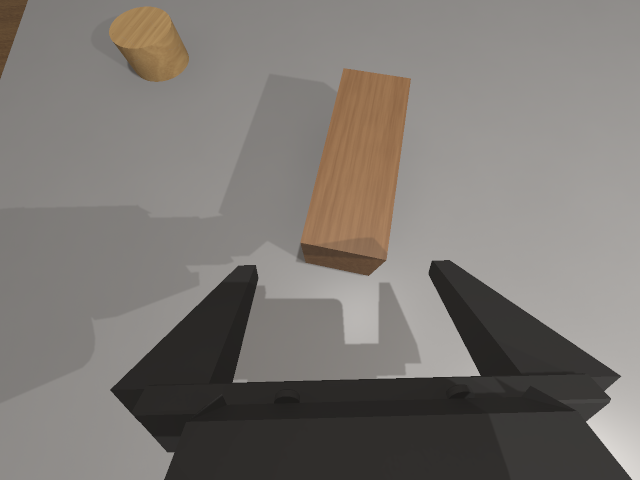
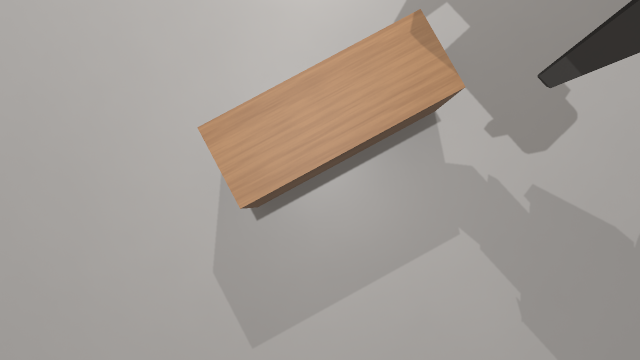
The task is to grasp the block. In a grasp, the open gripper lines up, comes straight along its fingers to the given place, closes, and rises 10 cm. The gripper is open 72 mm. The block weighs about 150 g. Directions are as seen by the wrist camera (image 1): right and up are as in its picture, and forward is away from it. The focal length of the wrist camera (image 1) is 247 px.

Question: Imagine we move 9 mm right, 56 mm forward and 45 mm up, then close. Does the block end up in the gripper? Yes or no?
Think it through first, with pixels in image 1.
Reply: Open fingertips: [294, 190] and [405, 188]
Their height above the table: 24 mm
Way in: clear.
The fingers overlap it by 41 mm from their tips.
Width at the pads: 52 mm
Once gripped, the pads press on it head-on.
Weight: about 150 g
Center of mass: [356, 173]
The pads can hold that.
Answer: Yes

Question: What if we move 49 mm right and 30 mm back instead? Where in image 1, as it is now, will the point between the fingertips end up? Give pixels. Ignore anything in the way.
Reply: [516, 280]

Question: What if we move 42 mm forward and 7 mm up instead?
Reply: [336, 248]

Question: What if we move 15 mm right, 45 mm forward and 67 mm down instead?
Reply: [361, 372]
